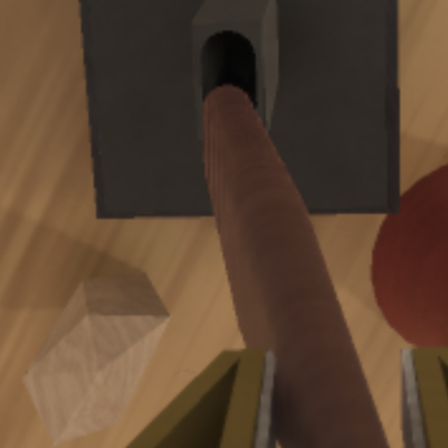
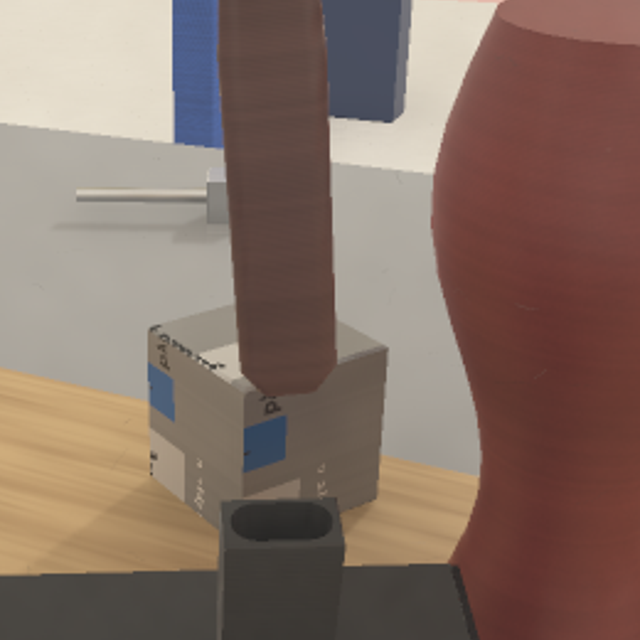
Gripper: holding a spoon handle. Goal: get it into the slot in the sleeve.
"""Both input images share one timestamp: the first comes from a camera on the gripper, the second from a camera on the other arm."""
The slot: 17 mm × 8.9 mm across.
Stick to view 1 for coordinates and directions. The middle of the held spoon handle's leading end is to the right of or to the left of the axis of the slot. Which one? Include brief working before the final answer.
Leading end at (226, 133), slot at (229, 82)
Gap along the axis ≈ 26.1 mm
Pushed straight in, it lands at (242, 82)
Its miss has a component of 12.7 px right
Scale that way ≈ 6.22 px/mm
Offset = 12.7 / 6.22 = 2.0 mm
Final answer: right
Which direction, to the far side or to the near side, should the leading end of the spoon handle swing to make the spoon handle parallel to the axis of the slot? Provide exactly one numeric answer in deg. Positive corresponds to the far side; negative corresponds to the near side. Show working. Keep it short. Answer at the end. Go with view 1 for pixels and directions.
Leading end at (226, 133)
50 mm back along its center line: (270, 262)
If it were straight, that would be at (168, 311)
The difference has a component of 73.9 px to the near side
At about 10.51 px/mm, that's 73.9 / 10.51 = 7.0 mm
Its rear end leans asin(7.0 / 50) = 8° that way, so its leading end points to the far side
Final answer: -8
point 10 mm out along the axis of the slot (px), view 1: (222, 99)
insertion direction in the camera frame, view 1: [0.01, -0.23, 0.97]
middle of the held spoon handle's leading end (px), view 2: (289, 388)
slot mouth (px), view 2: (281, 521)
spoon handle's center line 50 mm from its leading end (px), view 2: (272, 61)
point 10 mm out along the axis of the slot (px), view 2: (284, 476)
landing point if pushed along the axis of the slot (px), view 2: (281, 512)
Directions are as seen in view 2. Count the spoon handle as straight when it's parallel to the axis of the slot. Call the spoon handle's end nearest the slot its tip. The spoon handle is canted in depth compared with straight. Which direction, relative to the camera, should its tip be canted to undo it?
Away from the camera
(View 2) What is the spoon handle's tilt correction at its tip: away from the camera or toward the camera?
The tip needs 10° away from the camera.
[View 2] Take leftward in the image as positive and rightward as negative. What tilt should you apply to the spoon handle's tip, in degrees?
6°
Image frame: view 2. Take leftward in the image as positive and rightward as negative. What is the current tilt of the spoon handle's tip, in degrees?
-6°
